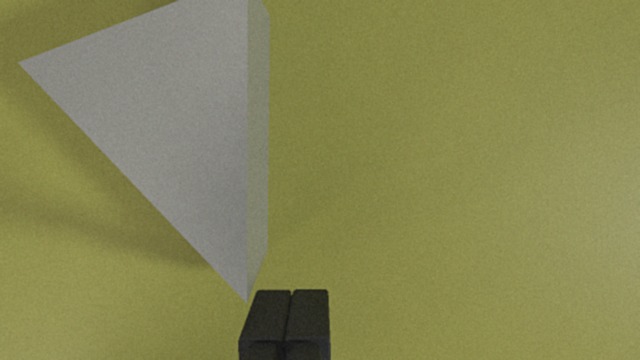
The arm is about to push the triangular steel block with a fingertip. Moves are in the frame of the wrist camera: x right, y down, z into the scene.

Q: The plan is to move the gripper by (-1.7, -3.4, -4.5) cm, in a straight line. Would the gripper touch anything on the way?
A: Yes
